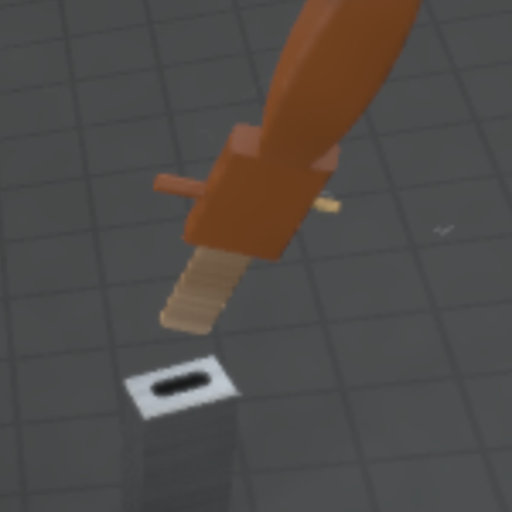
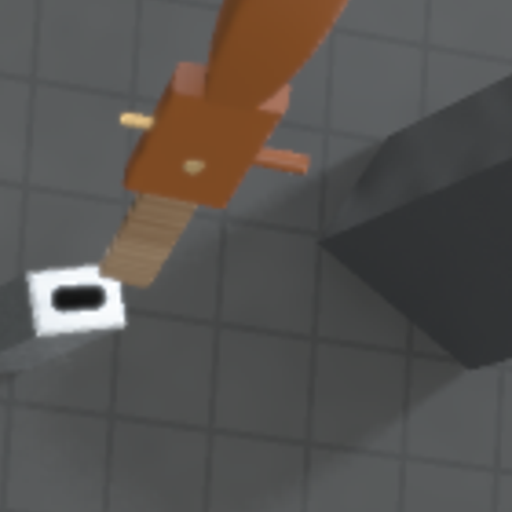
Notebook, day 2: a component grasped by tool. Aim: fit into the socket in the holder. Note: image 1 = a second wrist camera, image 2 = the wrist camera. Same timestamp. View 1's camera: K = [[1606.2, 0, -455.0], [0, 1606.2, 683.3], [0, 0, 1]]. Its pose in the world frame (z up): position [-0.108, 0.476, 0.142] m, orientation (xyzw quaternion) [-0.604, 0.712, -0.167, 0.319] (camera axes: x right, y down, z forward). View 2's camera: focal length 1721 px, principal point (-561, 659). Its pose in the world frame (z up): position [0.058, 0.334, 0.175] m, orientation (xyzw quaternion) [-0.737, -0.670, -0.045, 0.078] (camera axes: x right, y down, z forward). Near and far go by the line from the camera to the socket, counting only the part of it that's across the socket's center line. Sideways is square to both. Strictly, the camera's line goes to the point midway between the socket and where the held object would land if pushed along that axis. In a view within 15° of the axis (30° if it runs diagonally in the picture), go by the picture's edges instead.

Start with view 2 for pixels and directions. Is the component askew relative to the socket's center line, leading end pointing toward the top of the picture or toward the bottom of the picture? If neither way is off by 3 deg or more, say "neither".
Down

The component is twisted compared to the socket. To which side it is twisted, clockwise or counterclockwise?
Clockwise

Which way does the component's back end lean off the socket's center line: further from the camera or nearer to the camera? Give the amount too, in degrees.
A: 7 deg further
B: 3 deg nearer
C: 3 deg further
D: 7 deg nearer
B

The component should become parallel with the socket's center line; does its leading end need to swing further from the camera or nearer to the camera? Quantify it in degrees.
3 deg nearer
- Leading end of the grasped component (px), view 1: (184, 324)
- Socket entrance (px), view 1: (180, 383)
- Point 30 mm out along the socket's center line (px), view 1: (194, 133)
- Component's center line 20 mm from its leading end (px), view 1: (256, 196)
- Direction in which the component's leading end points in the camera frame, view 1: [0.04, 0.36, 0.93]
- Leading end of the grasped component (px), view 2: (123, 276)
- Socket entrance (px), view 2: (78, 298)
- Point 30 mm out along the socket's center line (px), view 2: (275, 202)
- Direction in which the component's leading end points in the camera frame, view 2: [0.04, 0.36, 0.93]
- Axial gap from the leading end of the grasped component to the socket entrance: 8 mm
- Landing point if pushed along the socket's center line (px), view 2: (78, 298)
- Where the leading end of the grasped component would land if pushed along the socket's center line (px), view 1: (180, 383)
